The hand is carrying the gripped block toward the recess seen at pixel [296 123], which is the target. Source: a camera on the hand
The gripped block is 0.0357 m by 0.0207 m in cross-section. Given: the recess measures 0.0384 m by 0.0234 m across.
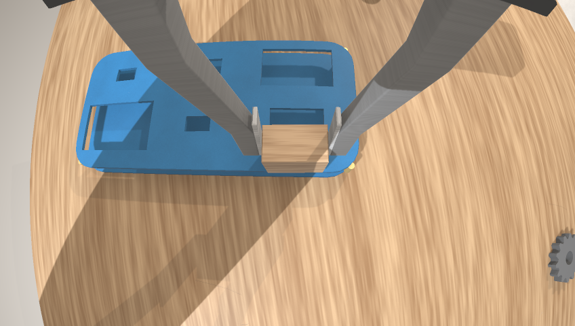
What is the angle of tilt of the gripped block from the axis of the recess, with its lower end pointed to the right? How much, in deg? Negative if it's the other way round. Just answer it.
1
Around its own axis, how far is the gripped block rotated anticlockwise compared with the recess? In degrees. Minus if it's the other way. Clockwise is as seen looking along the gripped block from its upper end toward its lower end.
1
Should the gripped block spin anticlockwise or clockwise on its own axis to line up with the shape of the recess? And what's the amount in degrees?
1° clockwise
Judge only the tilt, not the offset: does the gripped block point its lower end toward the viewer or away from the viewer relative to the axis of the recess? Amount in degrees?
2° away
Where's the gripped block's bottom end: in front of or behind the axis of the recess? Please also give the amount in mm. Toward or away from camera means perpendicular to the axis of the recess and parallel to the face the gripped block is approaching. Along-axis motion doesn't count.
25.4 mm in front
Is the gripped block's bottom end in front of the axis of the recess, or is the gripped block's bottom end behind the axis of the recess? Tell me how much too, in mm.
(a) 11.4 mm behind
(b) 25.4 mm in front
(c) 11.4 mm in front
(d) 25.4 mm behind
b
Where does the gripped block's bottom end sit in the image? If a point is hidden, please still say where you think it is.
[295, 157]
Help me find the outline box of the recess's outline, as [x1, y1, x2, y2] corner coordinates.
[268, 107, 324, 140]
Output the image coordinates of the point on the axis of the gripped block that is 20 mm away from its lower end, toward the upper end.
[295, 150]
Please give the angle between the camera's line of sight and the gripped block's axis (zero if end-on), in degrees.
11
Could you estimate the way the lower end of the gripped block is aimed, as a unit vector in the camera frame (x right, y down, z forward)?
[0.03, 0.18, 0.98]
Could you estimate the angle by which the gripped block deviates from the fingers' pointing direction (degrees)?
8
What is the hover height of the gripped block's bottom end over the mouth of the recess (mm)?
5.4
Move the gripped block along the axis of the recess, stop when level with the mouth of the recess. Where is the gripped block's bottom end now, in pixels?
[295, 159]
